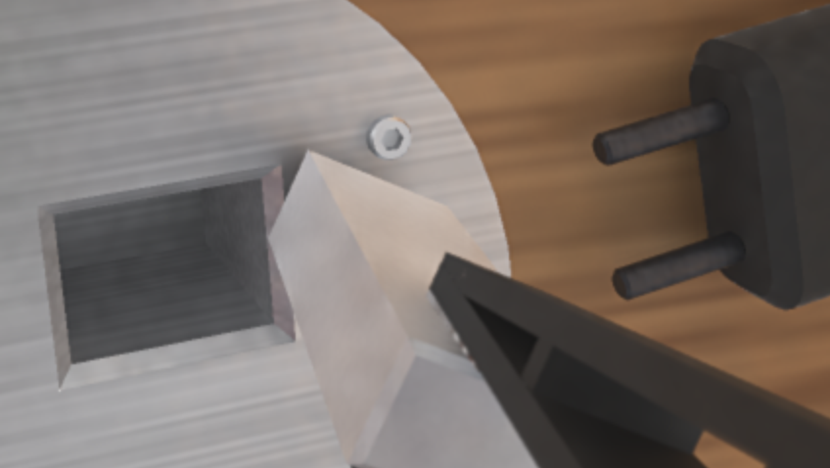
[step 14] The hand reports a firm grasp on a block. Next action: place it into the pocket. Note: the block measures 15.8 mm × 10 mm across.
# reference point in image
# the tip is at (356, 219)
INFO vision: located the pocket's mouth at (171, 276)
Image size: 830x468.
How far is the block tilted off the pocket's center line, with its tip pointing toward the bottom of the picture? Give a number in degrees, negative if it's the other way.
0

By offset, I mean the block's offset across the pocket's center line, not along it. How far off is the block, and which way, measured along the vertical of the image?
5.5 mm toward the top

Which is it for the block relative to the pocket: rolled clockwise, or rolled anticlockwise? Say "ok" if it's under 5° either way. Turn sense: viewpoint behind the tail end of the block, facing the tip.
clockwise

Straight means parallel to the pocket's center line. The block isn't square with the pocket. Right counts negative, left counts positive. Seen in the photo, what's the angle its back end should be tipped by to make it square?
-11°

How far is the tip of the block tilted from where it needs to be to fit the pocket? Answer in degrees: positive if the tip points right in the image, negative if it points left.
+11°
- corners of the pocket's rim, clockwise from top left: (56, 219), (266, 182), (279, 329), (74, 371)
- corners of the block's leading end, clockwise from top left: (310, 157), (435, 207), (401, 280), (277, 231)
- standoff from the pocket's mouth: 3.5 mm
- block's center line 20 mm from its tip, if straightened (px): (438, 286)
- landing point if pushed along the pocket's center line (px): (344, 209)
